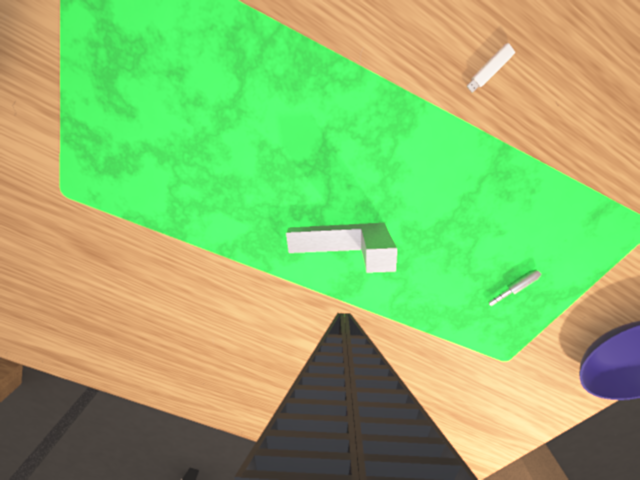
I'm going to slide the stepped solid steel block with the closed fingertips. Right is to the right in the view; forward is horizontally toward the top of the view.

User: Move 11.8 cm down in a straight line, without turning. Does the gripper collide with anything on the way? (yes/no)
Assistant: no
